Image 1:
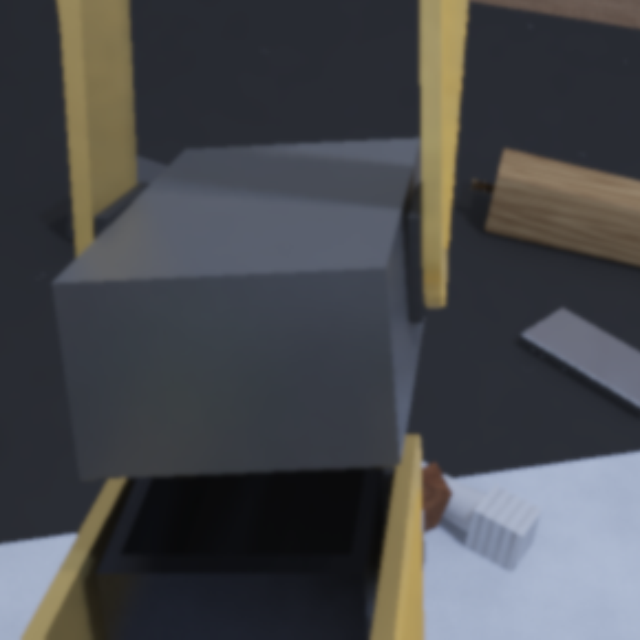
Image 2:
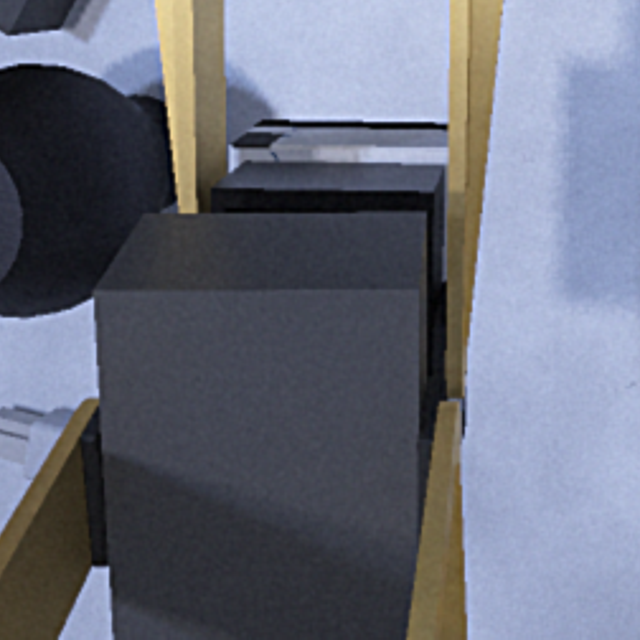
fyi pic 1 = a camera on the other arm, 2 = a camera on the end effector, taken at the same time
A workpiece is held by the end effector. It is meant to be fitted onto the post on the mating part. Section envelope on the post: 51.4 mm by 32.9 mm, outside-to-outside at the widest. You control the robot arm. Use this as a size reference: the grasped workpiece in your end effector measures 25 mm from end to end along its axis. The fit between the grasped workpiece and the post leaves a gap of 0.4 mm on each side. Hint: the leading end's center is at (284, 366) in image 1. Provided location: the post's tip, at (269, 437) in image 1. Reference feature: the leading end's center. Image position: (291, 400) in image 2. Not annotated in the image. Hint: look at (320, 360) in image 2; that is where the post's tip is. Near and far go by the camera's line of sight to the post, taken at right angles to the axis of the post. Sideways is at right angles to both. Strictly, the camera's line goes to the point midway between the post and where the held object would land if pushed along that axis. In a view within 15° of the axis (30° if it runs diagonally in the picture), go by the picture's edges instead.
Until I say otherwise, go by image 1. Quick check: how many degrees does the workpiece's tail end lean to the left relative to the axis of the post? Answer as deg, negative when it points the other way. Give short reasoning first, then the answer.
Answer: Leading end at (284, 366)
20 mm back along its center line: (271, 232)
If it were straight, that would be at (274, 242)
The difference has a component of 1.7 px to the left
At about 7.46 px/mm, that's 1.7 / 7.46 = 0.2 mm
Its tail end leans asin(0.2 / 20) = 1° that way, so its leading end points to the right
Answer: 1
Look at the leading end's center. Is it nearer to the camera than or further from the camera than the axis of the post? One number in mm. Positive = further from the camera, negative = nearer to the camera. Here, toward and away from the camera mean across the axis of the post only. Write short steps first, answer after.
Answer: Image 1: leading end at (284, 366), post at (269, 437)
Image 2: leading end at (291, 400), post at (320, 360)
Let g be the gap along the axis, d the offset away from image 1's camera, and s the offset to the right in image 1
s ≈ 2.9 mm
In image 1 it looks 9.4 mm out along the axis: 0.79 g + 0.61 d - 0.01 s = 9.4
In image 2 it looks -1.2 mm across the axis (right is positive): 0.63 d - 0.78 s = -1.2
Solving: g = 10.6 mm, d = 1.7 mm
Answer: 1.7
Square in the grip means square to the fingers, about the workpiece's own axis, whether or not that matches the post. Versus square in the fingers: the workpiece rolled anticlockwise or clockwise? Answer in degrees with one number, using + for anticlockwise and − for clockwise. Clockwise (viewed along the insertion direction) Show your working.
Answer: Across its leading end, its midline runs from (151, 372) to (418, 360)
Square in the fingers, that would run from (150, 372) to (418, 359)
So it's rolled about 0°
Answer: 0
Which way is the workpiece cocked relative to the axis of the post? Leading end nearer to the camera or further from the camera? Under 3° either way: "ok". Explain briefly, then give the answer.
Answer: If it were straight, the workpiece would be seen about 55° from end-on
It's seen about 65° from end-on
Its tail end leans 65 - 55 = 10° further from the camera, so its leading end points nearer to the camera
Answer: Nearer
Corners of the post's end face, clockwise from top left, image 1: (198, 335), (399, 335), (364, 573), (96, 573)
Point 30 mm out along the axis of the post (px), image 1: (253, 254)
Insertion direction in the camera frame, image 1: [0.00, 0.93, 0.37]
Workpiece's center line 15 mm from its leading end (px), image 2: (275, 458)
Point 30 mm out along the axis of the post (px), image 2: (281, 437)
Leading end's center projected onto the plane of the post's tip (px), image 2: (304, 375)
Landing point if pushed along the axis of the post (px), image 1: (289, 426)
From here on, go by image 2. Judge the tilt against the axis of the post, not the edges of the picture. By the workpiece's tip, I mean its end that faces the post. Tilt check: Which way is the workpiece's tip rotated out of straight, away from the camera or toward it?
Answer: The tip is rotated 7° toward the camera.
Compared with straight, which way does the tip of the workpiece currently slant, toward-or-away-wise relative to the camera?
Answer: Toward the camera
